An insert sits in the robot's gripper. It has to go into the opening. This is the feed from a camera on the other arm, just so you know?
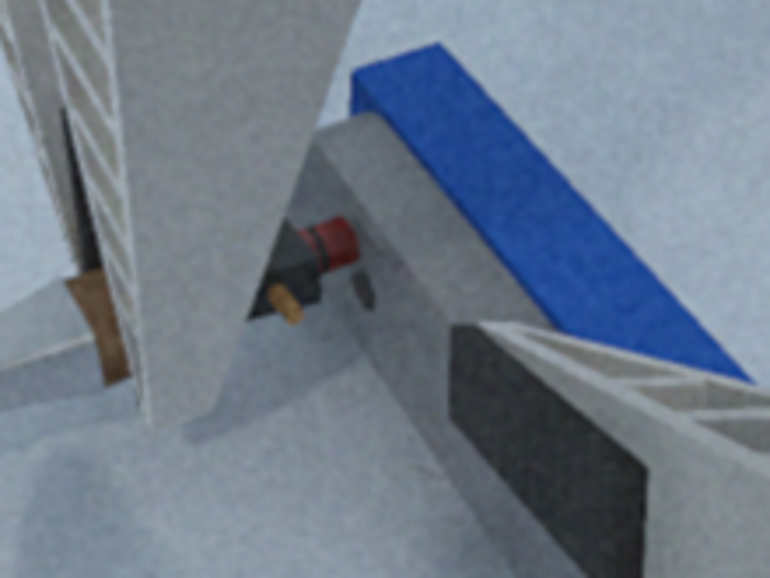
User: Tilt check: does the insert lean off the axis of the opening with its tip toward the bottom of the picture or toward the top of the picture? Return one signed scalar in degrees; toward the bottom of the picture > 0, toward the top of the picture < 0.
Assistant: 0.0
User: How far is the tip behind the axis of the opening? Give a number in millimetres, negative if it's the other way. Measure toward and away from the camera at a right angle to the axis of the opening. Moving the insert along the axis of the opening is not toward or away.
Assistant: -2
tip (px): (348, 239)
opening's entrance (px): (362, 286)
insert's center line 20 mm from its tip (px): (221, 284)
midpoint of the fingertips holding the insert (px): (143, 347)
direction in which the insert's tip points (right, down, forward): [0.91, -0.31, 0.27]
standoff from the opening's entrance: 0 mm
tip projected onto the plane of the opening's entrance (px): (349, 239)
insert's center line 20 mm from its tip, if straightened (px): (221, 284)
